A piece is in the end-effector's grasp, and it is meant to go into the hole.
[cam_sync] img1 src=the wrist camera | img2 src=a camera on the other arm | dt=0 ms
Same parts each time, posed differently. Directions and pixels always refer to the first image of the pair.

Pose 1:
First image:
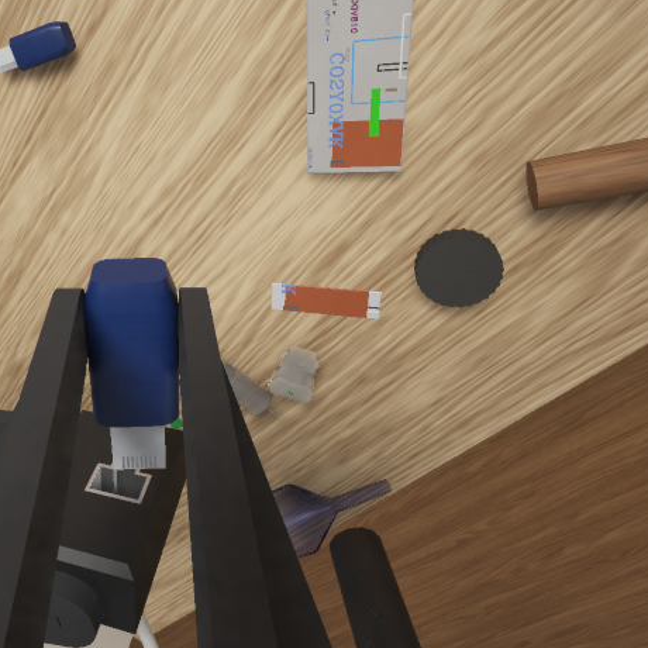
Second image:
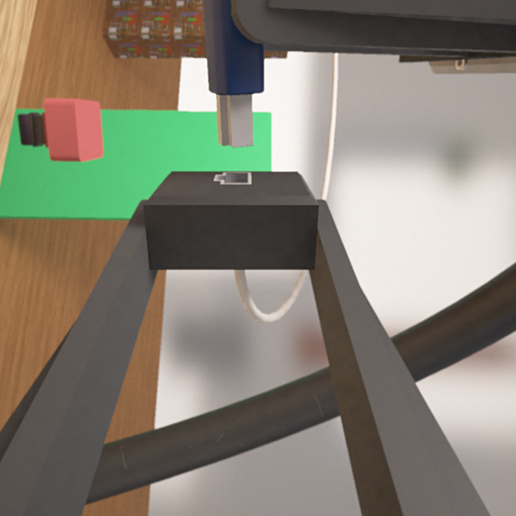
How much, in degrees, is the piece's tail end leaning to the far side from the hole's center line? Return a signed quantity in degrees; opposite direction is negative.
2
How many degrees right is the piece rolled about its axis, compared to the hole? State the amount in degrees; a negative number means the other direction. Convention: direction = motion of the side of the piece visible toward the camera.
17
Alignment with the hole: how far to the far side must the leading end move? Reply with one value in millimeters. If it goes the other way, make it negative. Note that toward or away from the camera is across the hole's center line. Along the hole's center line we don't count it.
2.2
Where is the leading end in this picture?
(140, 459)

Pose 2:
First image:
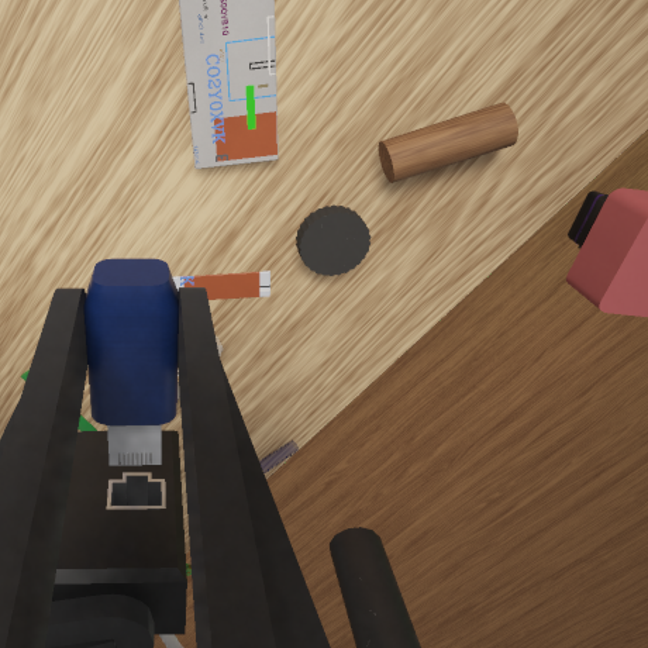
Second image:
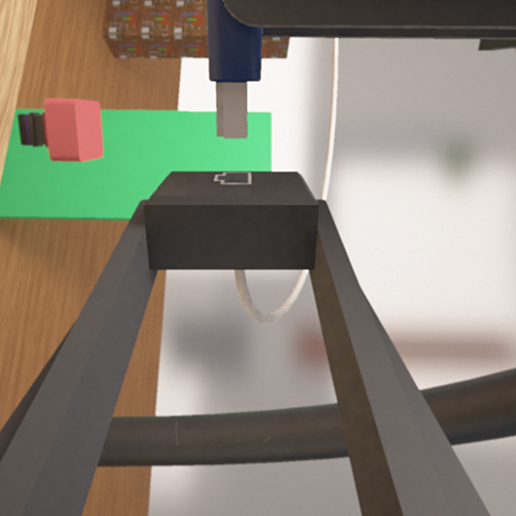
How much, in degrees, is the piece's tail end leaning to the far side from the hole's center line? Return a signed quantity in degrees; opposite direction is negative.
0
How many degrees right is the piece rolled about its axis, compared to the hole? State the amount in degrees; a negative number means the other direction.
0
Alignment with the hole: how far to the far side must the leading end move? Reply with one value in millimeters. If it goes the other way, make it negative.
0.0
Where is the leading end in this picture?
(135, 455)

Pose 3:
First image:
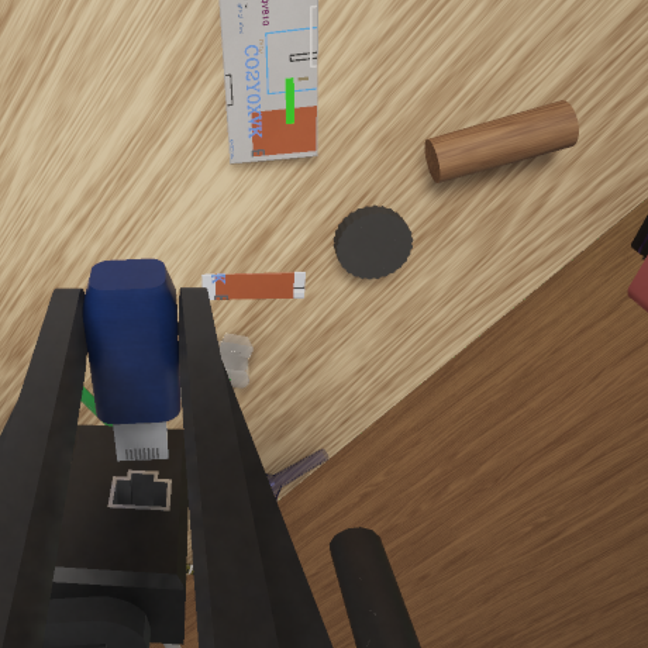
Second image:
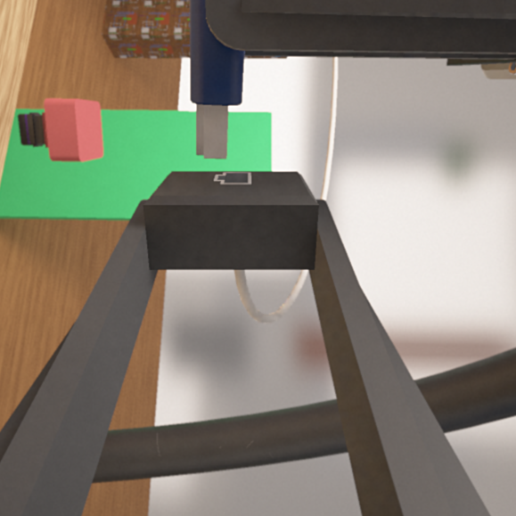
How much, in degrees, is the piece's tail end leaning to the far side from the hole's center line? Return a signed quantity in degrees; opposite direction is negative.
-3
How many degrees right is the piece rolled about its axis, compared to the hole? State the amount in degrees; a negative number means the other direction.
5
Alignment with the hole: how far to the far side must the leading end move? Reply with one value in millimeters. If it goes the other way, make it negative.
-6.2
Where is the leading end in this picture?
(143, 449)

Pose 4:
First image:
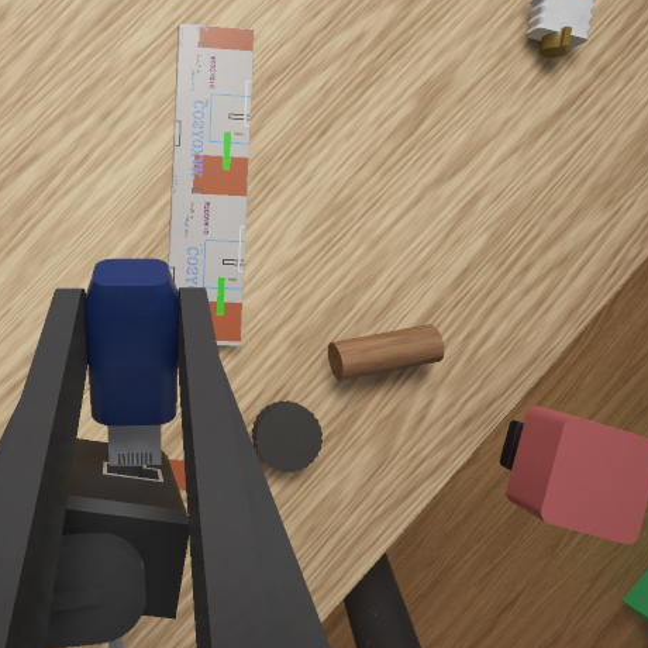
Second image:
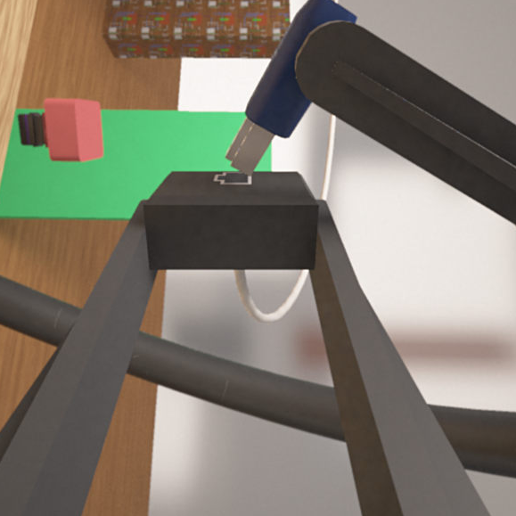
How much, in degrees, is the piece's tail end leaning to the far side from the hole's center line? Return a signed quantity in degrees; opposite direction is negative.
-30
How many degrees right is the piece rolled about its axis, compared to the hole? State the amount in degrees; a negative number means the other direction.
-2
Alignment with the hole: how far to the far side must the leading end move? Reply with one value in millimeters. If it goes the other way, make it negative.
1.6
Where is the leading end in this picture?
(135, 455)
